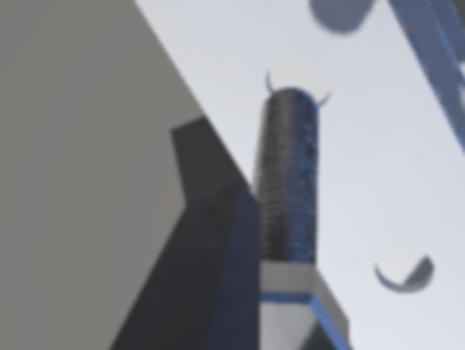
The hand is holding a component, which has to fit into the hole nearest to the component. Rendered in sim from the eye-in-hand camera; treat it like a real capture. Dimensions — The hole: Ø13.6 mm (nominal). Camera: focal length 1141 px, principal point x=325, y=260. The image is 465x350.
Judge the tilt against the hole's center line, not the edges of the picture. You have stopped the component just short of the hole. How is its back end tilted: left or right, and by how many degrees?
Right, 5°
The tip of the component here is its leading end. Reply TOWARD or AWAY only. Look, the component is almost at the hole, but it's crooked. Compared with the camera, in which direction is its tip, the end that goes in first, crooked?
AWAY
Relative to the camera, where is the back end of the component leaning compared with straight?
Toward the camera
